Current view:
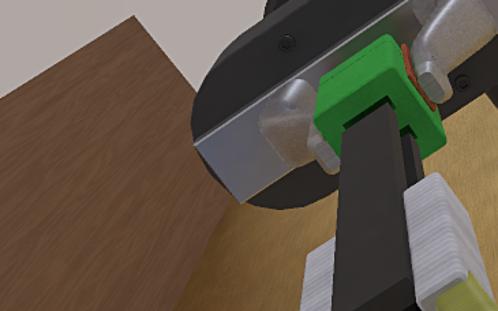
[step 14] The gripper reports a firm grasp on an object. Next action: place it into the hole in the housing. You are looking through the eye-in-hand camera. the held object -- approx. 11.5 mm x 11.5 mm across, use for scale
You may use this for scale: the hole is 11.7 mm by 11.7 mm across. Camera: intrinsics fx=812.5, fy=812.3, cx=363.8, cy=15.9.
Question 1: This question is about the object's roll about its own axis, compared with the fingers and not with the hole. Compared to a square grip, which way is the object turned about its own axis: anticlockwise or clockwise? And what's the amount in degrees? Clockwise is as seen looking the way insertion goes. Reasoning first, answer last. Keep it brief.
Across its tip, its midline runs from [357, 154] to [403, 124]
Square in the fingers, that would run from [357, 154] to [403, 124]
So it's rolled about 0°
Answer: 0°
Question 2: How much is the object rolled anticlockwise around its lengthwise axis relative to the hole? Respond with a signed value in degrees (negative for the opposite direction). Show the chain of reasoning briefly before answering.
Across its tip, its midline runs from [357, 154] to [403, 124]
Matched to the hole, that would run from [357, 154] to [403, 124]
So it's rolled about 0°
Answer: 0
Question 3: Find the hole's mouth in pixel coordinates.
[380, 131]
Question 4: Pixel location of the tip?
[380, 139]
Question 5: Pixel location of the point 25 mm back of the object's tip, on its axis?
[384, 188]
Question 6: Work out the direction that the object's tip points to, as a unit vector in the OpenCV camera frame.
[-0.01, -0.20, 0.98]
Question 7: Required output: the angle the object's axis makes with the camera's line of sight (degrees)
20
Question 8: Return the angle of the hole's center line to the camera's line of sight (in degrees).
20
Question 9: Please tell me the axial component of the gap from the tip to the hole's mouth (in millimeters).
4.9
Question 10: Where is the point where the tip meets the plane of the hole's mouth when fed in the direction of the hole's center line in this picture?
[379, 131]
